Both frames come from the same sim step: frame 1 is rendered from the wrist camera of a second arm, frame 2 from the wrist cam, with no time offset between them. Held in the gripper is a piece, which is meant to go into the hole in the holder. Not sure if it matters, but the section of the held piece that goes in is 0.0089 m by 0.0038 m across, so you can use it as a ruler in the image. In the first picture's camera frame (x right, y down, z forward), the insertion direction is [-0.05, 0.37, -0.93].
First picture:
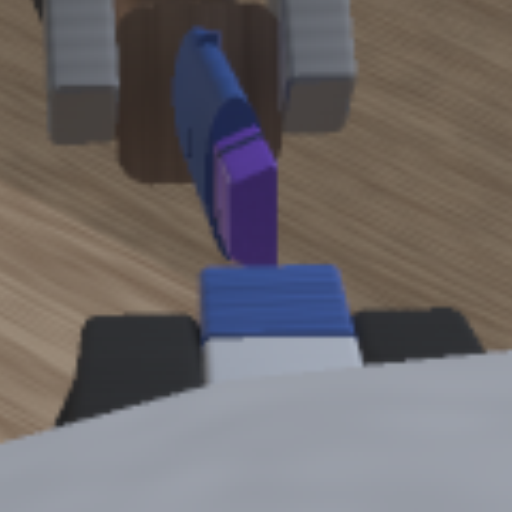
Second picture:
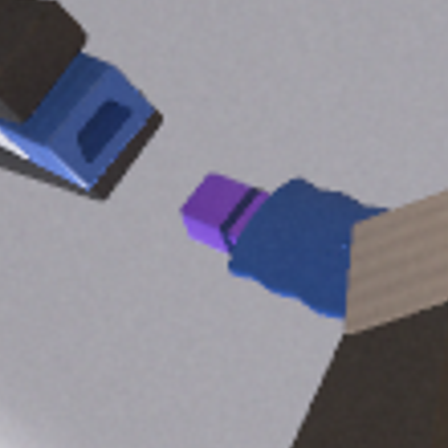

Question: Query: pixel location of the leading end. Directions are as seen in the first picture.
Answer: (253, 221)

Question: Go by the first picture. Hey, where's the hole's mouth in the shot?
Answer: (268, 368)

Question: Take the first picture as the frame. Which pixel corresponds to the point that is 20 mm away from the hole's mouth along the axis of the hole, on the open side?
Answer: (256, 283)

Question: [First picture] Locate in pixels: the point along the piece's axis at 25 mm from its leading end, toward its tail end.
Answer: (222, 150)

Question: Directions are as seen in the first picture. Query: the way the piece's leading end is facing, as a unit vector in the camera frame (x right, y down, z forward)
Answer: [0.02, 0.36, -0.93]

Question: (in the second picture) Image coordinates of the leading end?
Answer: (203, 200)

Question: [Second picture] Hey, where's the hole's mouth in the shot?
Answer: (101, 128)

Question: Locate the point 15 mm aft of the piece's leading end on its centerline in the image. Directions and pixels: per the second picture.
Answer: (275, 229)

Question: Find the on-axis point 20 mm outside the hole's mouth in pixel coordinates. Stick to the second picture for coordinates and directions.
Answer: (188, 167)

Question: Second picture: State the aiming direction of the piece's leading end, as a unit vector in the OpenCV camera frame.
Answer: [-0.67, -0.33, 0.66]

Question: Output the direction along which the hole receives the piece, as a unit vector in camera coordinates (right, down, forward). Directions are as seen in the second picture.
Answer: [-0.70, -0.37, 0.61]

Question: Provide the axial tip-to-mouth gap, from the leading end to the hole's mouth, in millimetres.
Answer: 26.5

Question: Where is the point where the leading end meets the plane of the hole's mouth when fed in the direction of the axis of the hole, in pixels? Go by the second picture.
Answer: (87, 145)

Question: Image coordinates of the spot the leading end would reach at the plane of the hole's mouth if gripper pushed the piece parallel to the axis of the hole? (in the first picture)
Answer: (268, 325)

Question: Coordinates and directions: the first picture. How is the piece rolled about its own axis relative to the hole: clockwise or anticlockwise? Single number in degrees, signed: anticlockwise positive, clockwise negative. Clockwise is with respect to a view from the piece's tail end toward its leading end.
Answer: 0

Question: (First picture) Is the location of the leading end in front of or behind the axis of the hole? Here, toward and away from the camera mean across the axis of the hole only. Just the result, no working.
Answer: In front

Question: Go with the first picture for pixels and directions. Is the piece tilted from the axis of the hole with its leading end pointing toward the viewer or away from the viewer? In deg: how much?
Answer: 0°

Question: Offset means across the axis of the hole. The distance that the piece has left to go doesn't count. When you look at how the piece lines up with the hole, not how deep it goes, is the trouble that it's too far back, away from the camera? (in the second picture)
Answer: No

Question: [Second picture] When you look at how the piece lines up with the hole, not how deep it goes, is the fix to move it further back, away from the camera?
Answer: Yes

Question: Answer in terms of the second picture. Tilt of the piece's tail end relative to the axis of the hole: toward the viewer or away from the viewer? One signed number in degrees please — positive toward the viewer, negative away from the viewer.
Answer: +4

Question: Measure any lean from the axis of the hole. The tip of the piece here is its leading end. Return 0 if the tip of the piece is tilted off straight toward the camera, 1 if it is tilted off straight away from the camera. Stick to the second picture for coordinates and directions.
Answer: 1

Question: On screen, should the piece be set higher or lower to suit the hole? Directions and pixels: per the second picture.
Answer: higher
